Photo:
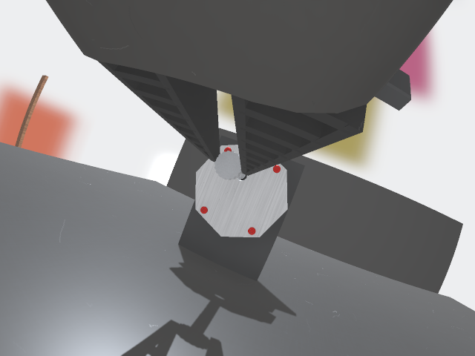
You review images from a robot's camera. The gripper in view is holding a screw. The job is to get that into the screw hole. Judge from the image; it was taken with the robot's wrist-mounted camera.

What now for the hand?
It's lined up and straight, so push it straight in.
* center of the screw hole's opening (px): [241, 175]
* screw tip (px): [241, 174]
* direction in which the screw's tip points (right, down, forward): [0.18, 0.11, 0.98]

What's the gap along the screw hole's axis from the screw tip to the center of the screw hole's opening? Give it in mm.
Unclear from nearly end-on: probably 0 to 15 mm. A look from the side would help.
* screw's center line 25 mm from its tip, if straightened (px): [235, 170]
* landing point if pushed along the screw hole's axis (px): [242, 175]
